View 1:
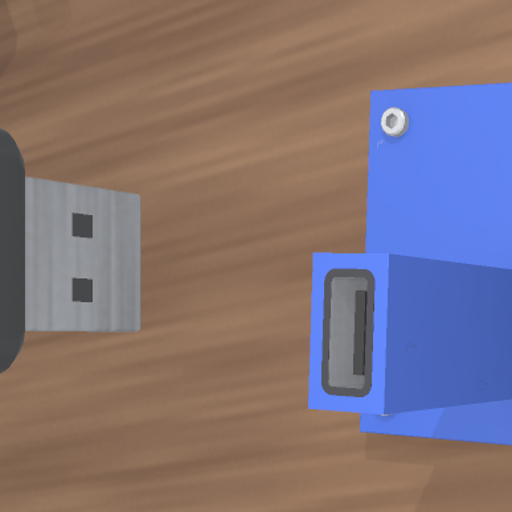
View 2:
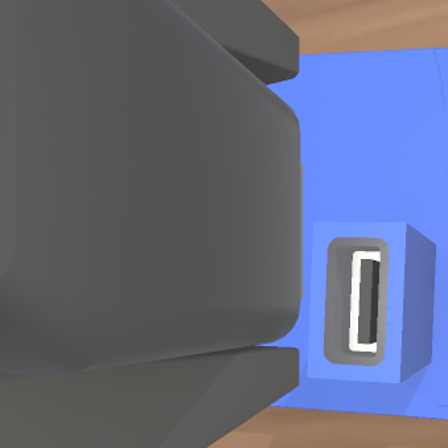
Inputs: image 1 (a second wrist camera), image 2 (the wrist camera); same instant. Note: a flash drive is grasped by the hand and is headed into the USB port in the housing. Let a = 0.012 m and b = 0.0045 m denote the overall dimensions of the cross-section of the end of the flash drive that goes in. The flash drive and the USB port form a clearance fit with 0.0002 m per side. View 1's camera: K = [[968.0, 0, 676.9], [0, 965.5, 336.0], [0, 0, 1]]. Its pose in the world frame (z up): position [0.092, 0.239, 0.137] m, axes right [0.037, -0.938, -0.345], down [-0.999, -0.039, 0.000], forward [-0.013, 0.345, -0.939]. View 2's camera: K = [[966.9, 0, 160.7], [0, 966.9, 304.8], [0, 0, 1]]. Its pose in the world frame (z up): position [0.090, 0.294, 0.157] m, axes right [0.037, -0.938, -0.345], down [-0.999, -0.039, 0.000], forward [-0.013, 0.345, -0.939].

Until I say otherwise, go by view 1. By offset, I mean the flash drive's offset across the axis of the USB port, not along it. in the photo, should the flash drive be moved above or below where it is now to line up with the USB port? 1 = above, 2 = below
2
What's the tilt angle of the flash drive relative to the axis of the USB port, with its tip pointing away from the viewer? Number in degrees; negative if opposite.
0
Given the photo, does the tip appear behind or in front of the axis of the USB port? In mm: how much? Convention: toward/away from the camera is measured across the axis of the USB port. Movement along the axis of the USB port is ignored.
3.0 mm behind
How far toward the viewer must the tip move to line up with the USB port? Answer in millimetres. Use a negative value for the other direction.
3.0
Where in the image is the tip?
(123, 263)
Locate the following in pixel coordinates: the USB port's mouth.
(347, 332)
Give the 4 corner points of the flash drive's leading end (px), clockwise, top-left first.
(105, 196), (142, 194), (142, 331), (104, 331)
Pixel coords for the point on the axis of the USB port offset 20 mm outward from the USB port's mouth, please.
(205, 331)
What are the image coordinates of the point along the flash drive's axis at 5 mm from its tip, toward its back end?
(70, 259)
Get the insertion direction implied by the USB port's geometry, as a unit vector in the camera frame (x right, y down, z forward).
[0.34, 0.00, 0.94]
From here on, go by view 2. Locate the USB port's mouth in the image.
(355, 301)
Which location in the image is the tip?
(278, 232)
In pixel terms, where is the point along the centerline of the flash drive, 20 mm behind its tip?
(211, 211)
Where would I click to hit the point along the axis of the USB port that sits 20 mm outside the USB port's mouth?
(322, 300)
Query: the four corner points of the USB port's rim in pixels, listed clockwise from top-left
(336, 245), (380, 246), (376, 357), (331, 355)
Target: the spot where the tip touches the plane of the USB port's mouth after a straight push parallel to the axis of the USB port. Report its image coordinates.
(332, 248)
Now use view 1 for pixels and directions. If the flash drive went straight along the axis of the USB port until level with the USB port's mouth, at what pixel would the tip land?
(328, 280)
